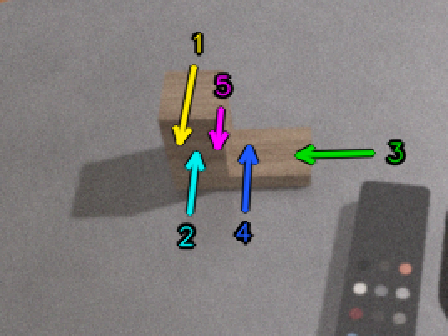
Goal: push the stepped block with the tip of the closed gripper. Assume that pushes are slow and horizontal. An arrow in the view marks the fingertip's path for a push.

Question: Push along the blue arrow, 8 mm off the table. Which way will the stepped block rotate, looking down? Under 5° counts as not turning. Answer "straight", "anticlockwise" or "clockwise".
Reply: anticlockwise
